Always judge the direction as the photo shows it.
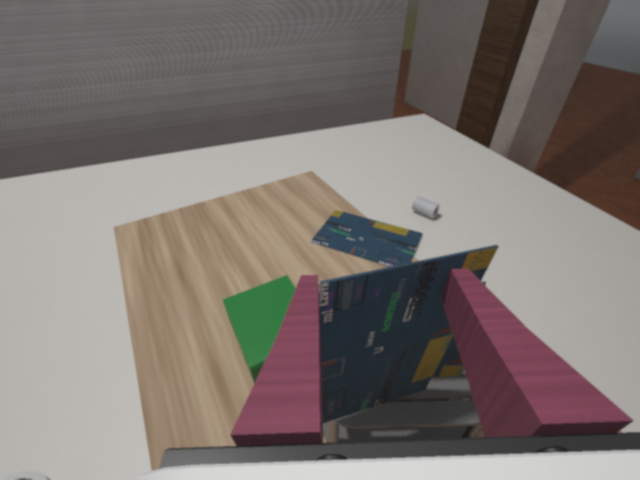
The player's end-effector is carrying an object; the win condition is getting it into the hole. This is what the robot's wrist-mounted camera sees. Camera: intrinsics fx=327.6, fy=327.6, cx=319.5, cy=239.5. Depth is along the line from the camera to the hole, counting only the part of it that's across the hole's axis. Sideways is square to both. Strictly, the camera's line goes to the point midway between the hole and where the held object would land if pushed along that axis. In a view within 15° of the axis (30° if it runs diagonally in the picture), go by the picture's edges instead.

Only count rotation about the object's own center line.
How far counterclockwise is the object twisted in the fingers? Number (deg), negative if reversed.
17
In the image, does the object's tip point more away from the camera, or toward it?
away
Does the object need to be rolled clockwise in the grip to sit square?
yes
